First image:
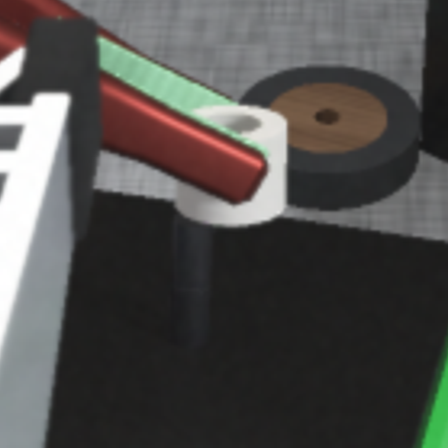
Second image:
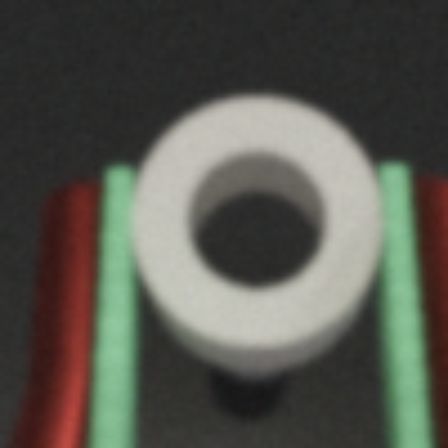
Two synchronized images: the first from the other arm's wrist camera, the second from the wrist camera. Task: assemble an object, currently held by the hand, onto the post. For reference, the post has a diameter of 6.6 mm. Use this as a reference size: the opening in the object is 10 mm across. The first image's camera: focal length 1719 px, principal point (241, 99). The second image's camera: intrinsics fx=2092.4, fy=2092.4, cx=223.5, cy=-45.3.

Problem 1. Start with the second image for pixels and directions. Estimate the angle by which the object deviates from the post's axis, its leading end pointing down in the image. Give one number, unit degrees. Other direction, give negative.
-2
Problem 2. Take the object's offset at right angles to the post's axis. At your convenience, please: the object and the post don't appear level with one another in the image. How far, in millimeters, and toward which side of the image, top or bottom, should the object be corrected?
Toward the bottom, 5.8 mm
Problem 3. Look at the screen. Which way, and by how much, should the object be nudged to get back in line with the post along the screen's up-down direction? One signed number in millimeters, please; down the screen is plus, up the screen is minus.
+5.8 mm
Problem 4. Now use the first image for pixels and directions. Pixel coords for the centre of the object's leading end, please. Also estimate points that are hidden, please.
(230, 205)
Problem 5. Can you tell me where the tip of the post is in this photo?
(193, 218)
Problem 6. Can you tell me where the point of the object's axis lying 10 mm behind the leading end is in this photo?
(230, 147)
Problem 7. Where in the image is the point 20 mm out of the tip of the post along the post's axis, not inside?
(199, 102)
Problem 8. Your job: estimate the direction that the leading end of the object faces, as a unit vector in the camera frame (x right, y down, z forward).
[-0.01, 0.95, 0.32]
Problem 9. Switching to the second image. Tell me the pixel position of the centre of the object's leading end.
(257, 255)
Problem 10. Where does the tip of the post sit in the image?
(255, 336)
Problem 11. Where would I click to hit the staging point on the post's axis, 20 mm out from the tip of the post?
(265, 283)
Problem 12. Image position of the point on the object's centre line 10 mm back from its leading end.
(257, 230)
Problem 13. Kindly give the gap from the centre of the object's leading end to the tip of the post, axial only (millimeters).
2.2 mm
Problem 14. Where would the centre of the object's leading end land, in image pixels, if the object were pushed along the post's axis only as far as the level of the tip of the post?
(256, 261)
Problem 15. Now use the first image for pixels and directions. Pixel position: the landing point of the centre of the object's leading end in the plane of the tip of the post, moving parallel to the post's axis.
(229, 217)
